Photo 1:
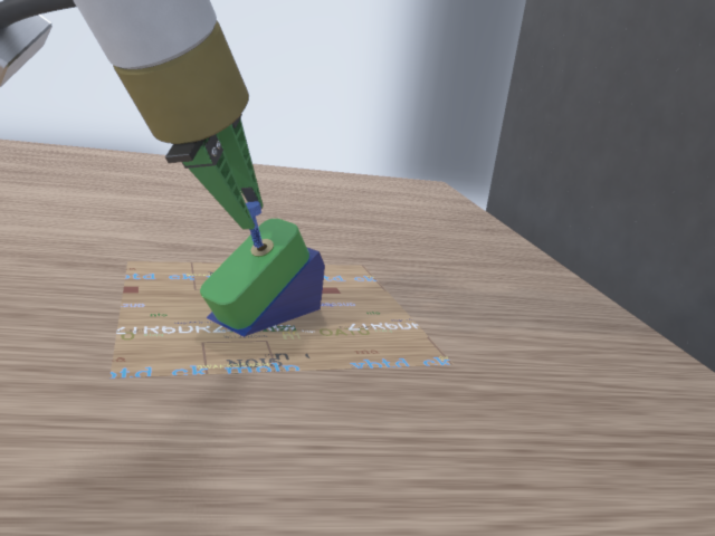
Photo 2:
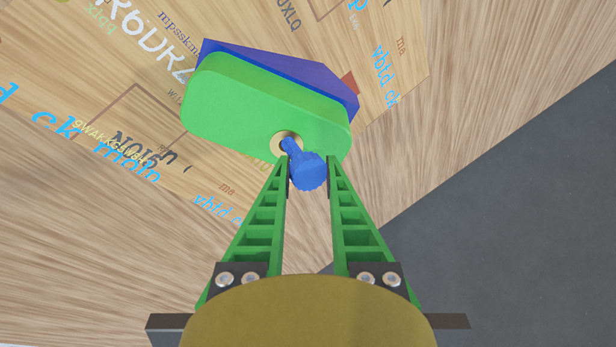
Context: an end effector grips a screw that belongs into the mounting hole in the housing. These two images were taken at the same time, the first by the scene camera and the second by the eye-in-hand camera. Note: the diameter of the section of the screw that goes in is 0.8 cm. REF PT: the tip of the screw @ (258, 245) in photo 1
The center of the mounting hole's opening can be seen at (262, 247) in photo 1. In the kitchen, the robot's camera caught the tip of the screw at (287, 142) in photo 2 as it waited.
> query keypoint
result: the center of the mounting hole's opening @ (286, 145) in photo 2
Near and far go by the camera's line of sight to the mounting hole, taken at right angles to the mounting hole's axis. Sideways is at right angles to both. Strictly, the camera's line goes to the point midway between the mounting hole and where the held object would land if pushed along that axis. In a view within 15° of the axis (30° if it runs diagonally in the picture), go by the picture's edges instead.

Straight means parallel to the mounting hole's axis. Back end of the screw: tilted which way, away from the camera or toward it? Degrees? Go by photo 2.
Toward the camera, 4°
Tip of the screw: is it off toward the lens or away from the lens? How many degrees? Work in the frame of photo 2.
Away from the lens, 4°
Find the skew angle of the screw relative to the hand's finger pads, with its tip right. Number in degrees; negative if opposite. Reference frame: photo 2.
-21
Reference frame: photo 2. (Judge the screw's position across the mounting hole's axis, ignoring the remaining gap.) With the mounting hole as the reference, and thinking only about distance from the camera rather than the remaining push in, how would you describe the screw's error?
Closer to the camera than the target
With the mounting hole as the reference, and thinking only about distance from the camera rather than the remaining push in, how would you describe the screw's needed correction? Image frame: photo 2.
Further from the camera
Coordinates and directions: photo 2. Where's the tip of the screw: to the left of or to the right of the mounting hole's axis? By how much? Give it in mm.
0 mm
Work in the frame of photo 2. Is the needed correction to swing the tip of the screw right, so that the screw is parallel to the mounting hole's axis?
Yes
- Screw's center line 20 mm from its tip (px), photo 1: (252, 223)
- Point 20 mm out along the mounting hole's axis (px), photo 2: (284, 165)
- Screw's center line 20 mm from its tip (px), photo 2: (299, 160)
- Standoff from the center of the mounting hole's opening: 1 mm
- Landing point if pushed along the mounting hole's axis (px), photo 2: (287, 141)
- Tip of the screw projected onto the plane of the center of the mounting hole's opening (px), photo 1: (259, 246)
